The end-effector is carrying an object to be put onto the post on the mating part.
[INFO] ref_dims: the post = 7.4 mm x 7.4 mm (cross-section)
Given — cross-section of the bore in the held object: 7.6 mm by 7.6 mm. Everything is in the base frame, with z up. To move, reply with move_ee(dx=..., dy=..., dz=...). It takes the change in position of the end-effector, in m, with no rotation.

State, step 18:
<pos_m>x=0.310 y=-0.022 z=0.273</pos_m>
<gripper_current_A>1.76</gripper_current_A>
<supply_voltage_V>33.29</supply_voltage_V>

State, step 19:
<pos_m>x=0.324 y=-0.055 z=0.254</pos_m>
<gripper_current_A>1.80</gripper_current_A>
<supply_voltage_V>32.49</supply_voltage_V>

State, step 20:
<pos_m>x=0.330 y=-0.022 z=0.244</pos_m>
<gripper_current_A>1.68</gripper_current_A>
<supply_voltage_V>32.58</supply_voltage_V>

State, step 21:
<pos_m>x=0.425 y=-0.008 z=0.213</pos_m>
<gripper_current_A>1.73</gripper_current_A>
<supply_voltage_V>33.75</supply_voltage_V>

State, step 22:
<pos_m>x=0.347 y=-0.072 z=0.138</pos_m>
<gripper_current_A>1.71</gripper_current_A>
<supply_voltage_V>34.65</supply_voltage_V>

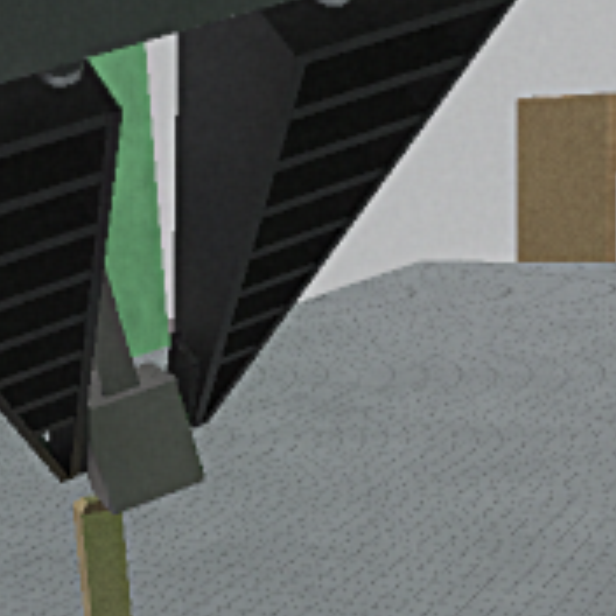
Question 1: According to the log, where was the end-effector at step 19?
x=0.324 y=-0.055 z=0.254

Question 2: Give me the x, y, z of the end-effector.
x=0.347 y=-0.072 z=0.138

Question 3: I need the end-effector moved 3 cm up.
move_ee(dx=0.000, dy=0.000, dz=0.030)
